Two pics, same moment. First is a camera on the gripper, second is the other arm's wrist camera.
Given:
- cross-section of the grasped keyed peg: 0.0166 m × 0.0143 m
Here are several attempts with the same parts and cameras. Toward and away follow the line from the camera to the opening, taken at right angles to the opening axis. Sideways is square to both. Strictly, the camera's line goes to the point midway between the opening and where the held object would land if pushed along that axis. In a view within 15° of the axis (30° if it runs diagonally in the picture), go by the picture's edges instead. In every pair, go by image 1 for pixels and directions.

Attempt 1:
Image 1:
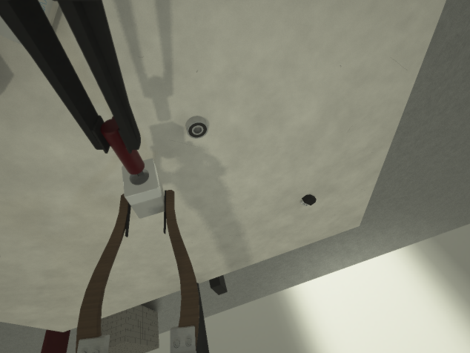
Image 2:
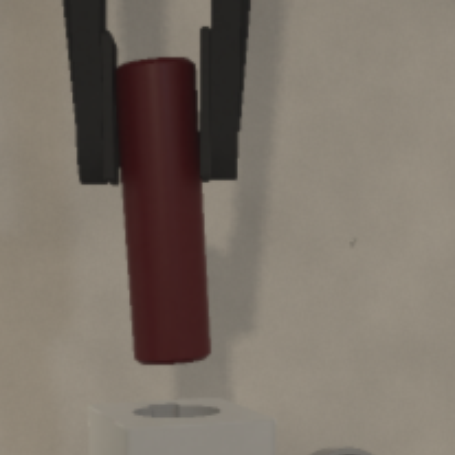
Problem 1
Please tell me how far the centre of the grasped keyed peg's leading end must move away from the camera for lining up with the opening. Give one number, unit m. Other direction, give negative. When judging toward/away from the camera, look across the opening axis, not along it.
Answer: -0.0028

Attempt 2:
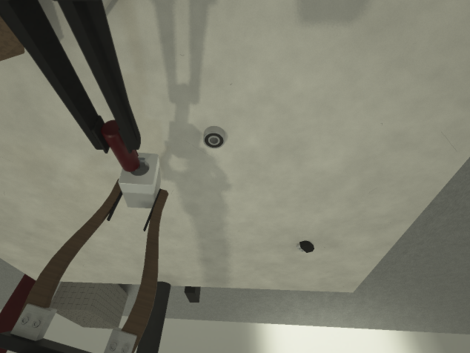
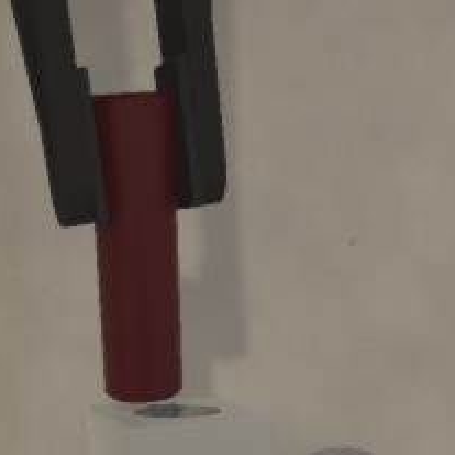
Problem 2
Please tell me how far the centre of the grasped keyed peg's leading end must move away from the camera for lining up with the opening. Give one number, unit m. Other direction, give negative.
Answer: -0.0025
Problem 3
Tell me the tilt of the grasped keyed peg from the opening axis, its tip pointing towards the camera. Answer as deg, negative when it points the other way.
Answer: -5

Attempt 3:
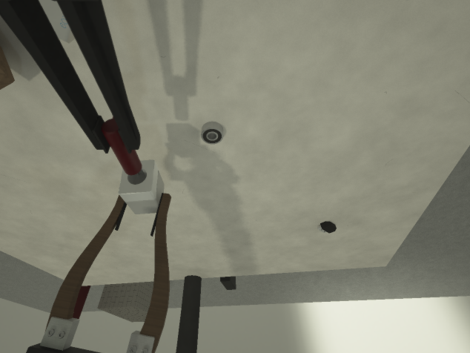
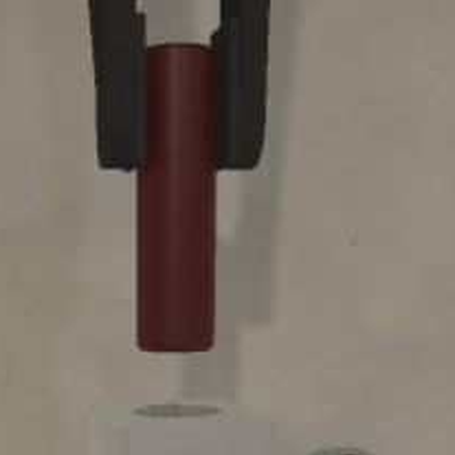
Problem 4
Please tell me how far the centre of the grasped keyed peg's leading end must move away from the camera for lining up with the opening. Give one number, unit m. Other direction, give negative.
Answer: -0.0007
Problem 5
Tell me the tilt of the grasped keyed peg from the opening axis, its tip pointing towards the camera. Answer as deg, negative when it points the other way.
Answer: 1
